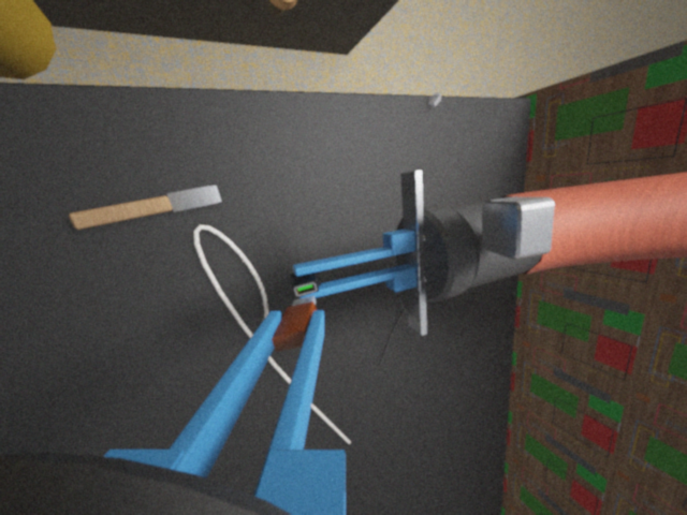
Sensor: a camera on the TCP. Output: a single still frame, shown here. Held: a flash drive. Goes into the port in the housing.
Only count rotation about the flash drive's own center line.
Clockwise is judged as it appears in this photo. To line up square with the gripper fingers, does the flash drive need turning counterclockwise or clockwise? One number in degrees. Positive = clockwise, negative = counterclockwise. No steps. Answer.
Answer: +14
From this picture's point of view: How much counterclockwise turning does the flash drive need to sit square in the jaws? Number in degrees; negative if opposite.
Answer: -14
